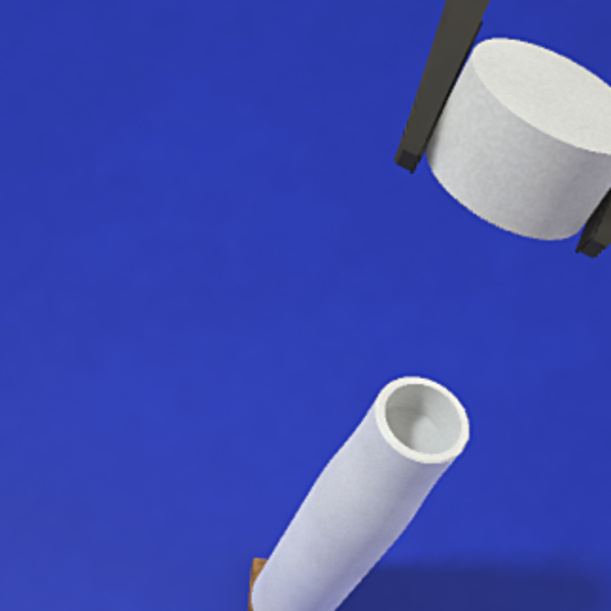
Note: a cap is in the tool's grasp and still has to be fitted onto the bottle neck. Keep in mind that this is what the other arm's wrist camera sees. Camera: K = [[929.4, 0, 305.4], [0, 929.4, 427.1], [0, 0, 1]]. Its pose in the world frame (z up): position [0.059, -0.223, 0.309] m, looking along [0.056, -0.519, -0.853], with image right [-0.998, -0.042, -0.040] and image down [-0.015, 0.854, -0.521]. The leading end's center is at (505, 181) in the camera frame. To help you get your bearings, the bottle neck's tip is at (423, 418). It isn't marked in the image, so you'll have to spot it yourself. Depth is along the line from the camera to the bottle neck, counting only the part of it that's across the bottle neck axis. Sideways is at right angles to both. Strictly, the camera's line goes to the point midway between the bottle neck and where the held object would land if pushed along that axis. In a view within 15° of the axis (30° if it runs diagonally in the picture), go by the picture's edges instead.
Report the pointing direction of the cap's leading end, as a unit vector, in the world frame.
[0.36, 0.18, -0.91]
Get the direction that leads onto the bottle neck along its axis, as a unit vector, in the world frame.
[0.30, 0.00, -0.95]
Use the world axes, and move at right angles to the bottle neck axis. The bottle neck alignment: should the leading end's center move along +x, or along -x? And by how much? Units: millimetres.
-x, 13.9 mm
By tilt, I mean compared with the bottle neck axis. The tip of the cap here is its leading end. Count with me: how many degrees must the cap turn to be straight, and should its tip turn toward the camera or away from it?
11 degrees, away from the camera.
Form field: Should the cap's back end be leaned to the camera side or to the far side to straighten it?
The back end should be leaned 11° to the camera side.
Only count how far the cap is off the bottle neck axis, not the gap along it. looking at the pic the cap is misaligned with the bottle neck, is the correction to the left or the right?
to the right
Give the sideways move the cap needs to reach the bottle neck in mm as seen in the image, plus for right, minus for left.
+12.4 mm
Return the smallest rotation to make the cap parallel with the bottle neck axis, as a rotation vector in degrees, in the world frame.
[-10, 4, -3]
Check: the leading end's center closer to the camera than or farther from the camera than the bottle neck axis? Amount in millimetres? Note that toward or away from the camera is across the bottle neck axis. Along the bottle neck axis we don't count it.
closer, 7.7 mm
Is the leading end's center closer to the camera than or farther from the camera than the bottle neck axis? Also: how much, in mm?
closer, 7.7 mm
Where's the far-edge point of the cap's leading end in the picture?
(529, 150)
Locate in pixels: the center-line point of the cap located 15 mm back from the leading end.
(553, 102)
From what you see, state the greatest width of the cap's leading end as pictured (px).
176 px
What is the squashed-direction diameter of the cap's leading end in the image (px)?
83 px
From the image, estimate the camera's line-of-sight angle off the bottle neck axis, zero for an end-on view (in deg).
38 degrees
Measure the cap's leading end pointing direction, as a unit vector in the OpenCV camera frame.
[-0.33, 0.62, 0.71]
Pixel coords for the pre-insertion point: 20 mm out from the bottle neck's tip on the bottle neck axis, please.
(457, 371)
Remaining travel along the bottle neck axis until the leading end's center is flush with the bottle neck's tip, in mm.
73.9 mm
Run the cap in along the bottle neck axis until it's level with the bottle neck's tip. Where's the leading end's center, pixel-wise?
(364, 410)
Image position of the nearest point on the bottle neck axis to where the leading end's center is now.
(585, 197)
